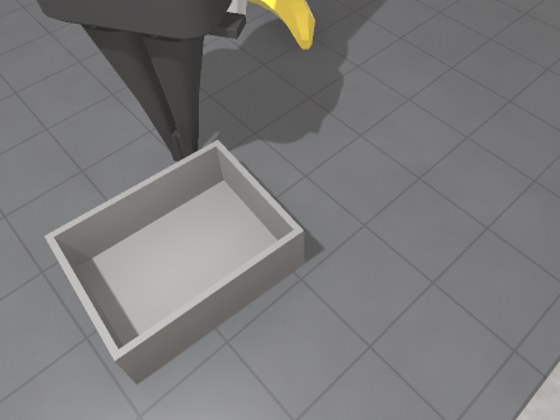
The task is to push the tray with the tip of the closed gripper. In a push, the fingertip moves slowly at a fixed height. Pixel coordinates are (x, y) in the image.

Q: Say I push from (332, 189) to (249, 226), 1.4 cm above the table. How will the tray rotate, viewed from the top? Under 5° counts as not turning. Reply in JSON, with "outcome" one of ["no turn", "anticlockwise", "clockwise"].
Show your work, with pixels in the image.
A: In the image, it goes mostly left.
The center of mass is at (183, 255).
The push's line passes through the center of mass.
Pushing left, through the center of mass, slides it with almost no turn.
Answer: {"outcome": "no turn"}
